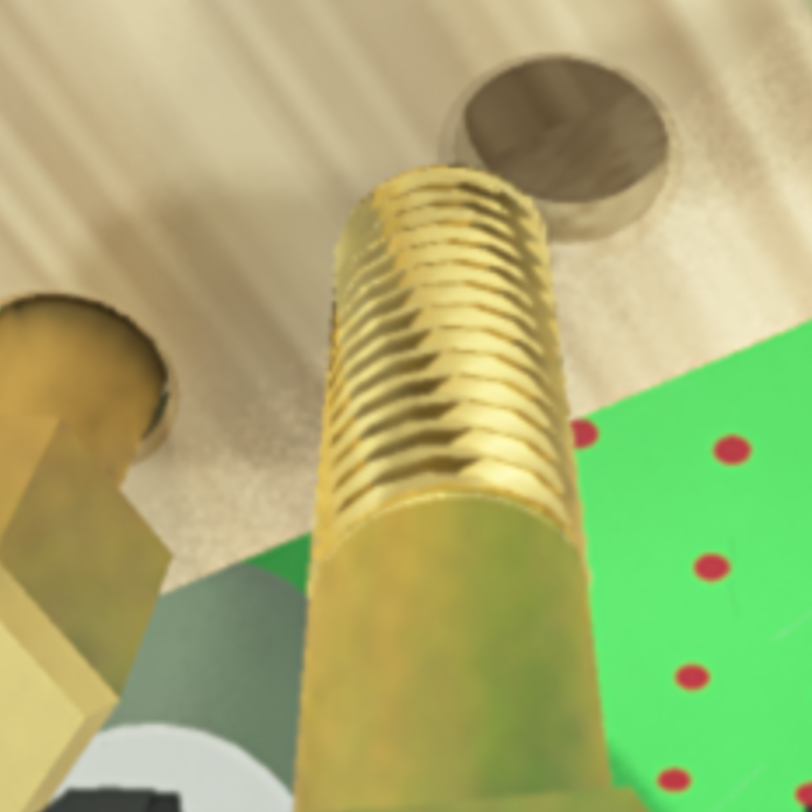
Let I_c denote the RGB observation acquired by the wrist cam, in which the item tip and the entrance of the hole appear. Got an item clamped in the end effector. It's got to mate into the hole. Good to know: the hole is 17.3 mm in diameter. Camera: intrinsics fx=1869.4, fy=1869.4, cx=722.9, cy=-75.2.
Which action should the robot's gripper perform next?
Swing the item's tail end 8° to the left and 4° away from the viewer, pivoting on its tip. Move the item 7 mm to the right and 3 mm toward the viewer. Then guide it straight in.

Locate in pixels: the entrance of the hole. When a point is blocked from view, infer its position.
[561, 160]

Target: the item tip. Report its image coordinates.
[443, 252]

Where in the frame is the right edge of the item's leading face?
[539, 262]

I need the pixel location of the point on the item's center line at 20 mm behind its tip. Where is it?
[446, 416]

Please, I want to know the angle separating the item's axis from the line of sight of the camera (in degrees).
31

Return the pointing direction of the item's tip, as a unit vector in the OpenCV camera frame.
[-0.15, -0.37, 0.92]

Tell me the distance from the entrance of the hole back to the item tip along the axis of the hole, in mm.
11

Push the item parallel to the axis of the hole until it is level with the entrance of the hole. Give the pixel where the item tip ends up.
[462, 176]

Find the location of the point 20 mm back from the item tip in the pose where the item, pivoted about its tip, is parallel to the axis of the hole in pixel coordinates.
[401, 429]

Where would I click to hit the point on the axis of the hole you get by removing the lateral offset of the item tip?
[549, 236]
